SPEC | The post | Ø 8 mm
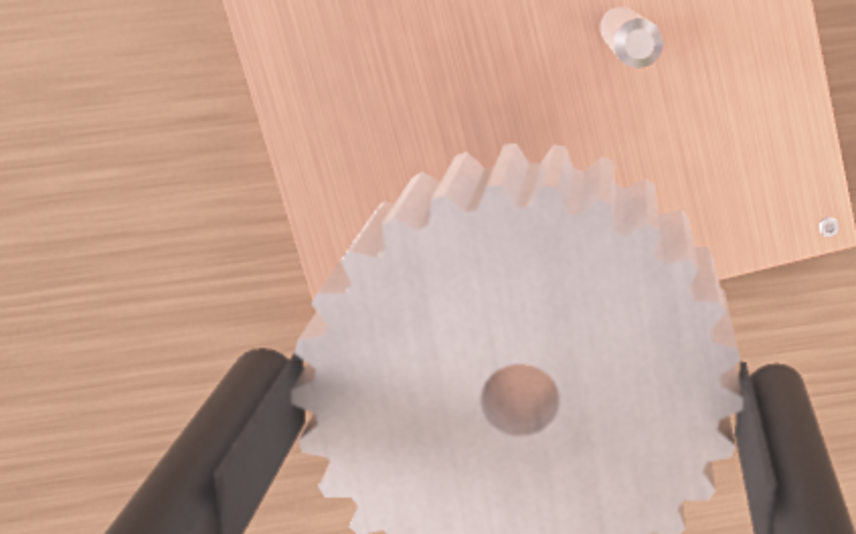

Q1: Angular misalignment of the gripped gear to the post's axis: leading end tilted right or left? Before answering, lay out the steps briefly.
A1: Leading end at (532, 334)
10 mm back along its center line: (526, 365)
If it were straight, that would be at (533, 360)
The difference has a component of 6.4 px left
At about 8.28 px/mm, that's 6.4 / 8.28 = 0.8 mm
Its tail end leans asin(0.8 / 10) = 5° that way, so its leading end points right
=> right
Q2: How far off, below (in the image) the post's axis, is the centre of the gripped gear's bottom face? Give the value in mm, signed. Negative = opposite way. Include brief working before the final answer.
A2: Leading end at (532, 334), post at (639, 44)
Gap along the axis ≈ 40.9 mm
Pushed straight on, it lands at (531, 256)
Its miss has a component of 209.4 px down in the image
Scale that way ≈ 6.11 px/mm
Offset = 209.4 / 6.11 = 34.3 mm
=> 34.3
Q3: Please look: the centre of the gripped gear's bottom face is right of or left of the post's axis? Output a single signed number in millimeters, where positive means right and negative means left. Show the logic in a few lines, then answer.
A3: Leading end at (532, 334), post at (639, 44)
Gap along the axis ≈ 40.9 mm
Pushed straight on, it lands at (531, 256)
Its miss has a component of 111.9 px left
Scale that way ≈ 6.22 px/mm
Offset = 111.9 / 6.22 = 18.0 mm
=> -18.0
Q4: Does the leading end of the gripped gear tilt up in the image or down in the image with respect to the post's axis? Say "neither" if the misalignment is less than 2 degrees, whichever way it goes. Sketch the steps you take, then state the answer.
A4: Leading end at (532, 334)
10 mm back along its center line: (526, 365)
If it were straight, that would be at (533, 360)
The difference has a component of 5.4 px down in the image
At about 7.8 px/mm, that's 5.4 / 7.8 = 0.7 mm
Its tail end leans asin(0.7 / 10) = 4° that way, so its leading end points up in the image
=> up
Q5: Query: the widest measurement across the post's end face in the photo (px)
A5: 30 px
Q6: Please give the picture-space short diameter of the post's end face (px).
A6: 29 px
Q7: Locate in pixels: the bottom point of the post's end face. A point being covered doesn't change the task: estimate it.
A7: (639, 59)
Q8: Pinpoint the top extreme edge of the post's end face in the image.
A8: (639, 29)
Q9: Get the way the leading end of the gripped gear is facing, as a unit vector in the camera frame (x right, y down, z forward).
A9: [-0.07, -0.26, 0.96]
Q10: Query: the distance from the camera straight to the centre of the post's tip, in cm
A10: 19.4 cm
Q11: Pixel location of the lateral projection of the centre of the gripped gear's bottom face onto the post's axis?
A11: (668, 69)
